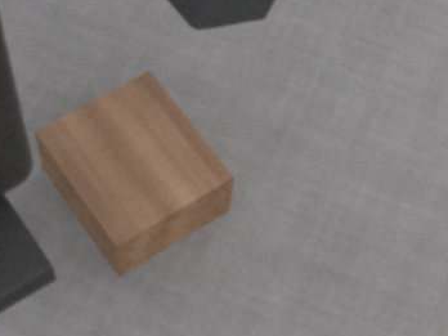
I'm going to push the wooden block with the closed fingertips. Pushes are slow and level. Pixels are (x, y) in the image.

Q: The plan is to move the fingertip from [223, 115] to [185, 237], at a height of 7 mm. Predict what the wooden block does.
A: It slides, and turns clockwise by about 35° (seen from above).
